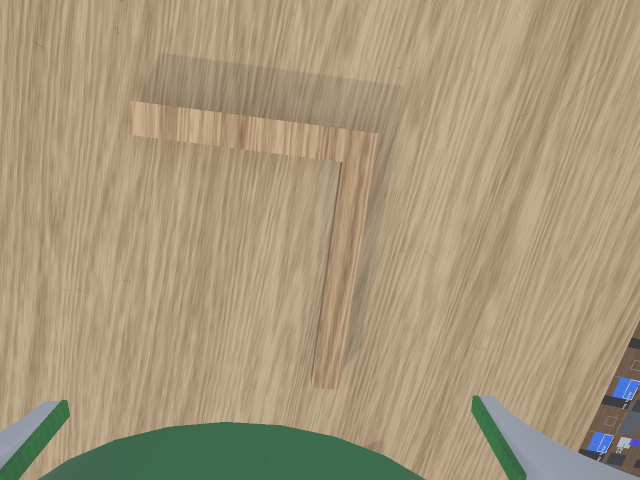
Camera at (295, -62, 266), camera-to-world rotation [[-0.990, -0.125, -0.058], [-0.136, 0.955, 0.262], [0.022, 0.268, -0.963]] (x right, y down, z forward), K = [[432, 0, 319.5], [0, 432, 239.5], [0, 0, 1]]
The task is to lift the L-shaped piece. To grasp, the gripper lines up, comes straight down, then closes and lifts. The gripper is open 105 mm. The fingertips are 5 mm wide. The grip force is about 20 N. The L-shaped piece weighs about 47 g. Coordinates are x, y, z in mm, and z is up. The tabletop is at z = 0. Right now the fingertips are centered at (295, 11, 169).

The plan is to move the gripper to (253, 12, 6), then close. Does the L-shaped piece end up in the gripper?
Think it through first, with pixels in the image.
Open fingertips: (277, 249) and (443, 248)
Their height above the table: 6 mm
Way in: clear.
The fingers overlap it by 9 mm from their tips.
Width at the pads: 18 mm
Once gripped, the pads press on it head-on.
Weight: about 47 g
Center of mass: (301, 213), 36 mm horizontally from the middle of where it's gripped
The pads can hold that.
Answer: Yes

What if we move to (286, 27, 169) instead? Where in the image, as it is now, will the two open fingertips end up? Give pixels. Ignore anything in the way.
(103, 462) and (488, 457)

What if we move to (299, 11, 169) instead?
(53, 407) and (456, 402)

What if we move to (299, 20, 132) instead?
(113, 360) and (415, 357)

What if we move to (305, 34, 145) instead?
(77, 417) and (399, 413)

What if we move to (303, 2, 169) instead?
(35, 375) and (447, 371)
